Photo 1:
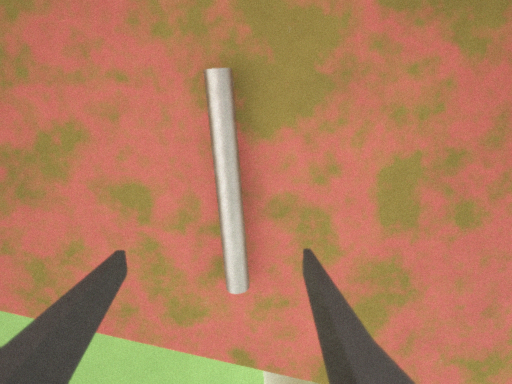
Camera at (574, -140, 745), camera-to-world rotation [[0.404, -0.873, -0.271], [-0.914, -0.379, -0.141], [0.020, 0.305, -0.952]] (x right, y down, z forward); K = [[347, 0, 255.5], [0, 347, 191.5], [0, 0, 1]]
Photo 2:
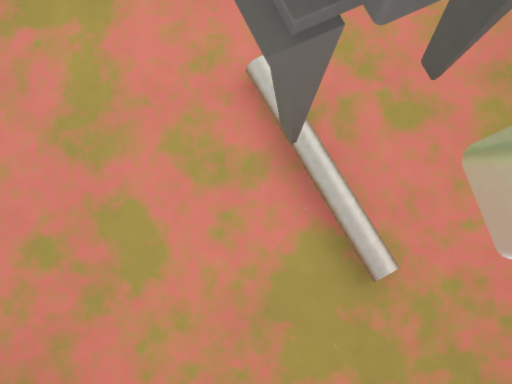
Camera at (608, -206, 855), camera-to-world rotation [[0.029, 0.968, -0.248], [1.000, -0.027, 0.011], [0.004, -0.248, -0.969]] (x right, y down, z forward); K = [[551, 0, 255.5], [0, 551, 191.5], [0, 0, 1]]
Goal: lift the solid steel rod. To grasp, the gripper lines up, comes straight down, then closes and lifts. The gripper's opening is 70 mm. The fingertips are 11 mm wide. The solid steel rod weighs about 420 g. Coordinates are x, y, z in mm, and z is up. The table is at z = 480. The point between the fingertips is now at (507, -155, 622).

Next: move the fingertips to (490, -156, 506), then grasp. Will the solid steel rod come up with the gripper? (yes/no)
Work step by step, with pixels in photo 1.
Open fingertips: (174, 200) and (270, 200)
Their height above the table: 26 mm
Way in: clear.
Between the pads: nothing. They close 6 mm short of it.
Answer: no

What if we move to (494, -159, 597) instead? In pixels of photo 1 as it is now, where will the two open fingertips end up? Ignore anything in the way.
(144, 259) and (290, 258)

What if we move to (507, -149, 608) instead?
(122, 240) and (284, 239)

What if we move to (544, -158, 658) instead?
(132, 215) and (390, 213)

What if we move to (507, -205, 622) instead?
(241, 302) and (407, 301)

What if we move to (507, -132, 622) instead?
(69, 240) and (250, 239)

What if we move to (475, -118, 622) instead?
(13, 293) and (187, 291)

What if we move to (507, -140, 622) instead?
(89, 247) and (269, 246)

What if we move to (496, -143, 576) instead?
(126, 226) and (259, 225)
